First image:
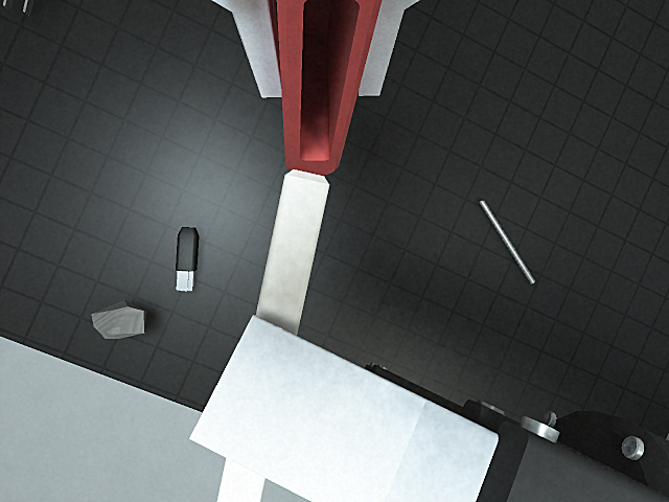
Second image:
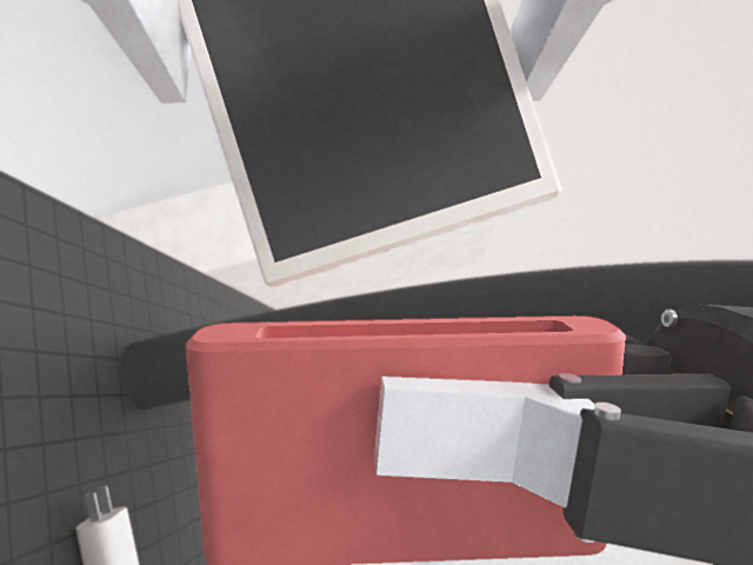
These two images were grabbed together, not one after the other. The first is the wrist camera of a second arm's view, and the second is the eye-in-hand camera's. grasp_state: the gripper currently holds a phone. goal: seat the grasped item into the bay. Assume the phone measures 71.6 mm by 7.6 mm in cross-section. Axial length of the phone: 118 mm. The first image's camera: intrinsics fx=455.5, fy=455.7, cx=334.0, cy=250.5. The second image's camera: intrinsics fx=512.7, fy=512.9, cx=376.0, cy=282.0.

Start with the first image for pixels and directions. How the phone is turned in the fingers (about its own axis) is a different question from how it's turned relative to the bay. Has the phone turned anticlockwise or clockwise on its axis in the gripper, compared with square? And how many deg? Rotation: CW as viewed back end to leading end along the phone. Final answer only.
Clockwise, 2 degrees
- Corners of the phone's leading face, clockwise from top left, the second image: (271, 287), (557, 196), (549, 200), (275, 287)
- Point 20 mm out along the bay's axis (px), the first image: (321, 181)
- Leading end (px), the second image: (413, 242)
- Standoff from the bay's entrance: 20.1 mm
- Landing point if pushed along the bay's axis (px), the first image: (308, 104)
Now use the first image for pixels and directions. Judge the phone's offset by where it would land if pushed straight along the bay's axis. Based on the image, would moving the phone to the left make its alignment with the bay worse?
Yes
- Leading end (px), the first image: (308, 181)
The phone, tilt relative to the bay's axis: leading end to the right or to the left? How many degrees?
Right, 13 degrees
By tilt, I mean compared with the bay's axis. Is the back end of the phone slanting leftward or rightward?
It slants leftward.
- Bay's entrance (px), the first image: (320, 105)
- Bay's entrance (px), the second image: (414, 328)
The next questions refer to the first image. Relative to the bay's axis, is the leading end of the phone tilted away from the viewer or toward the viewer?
Toward
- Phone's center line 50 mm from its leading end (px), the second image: (349, 41)
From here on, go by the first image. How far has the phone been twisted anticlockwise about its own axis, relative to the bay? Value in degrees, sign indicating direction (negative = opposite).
0
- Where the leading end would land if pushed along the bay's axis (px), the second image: (413, 325)
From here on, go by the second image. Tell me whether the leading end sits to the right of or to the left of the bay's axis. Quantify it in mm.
Left, 0.2 mm
